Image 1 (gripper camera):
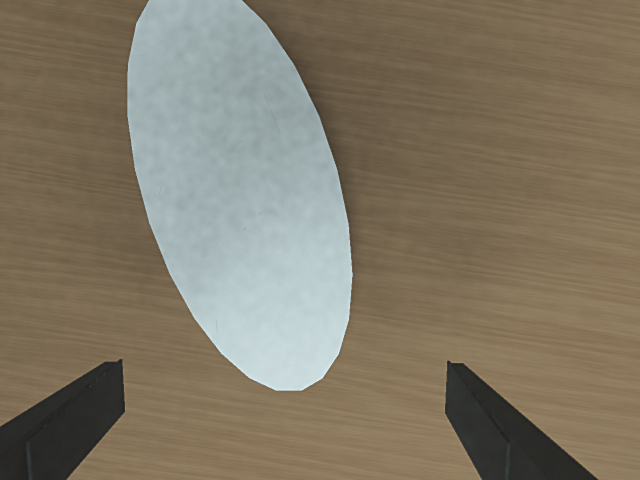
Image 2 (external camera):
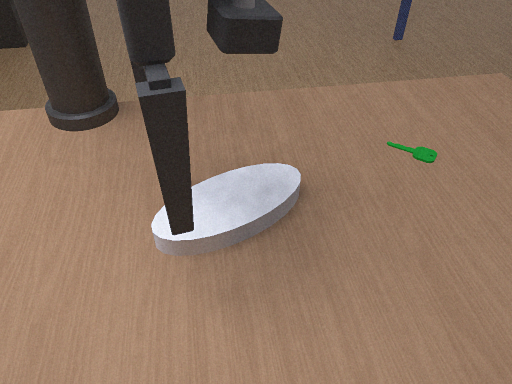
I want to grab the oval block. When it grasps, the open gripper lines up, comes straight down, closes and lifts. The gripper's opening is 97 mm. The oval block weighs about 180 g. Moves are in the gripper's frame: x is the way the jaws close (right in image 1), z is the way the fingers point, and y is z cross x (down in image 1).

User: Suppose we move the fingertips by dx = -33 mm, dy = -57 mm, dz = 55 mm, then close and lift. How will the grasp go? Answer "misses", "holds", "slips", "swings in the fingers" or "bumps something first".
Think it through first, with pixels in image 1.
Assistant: Open fingertips: (99, 193) and (333, 194)
Their height above the table: 8 mm
Way in: a finger hits the oval block at (334, 216).
Answer: bumps something first
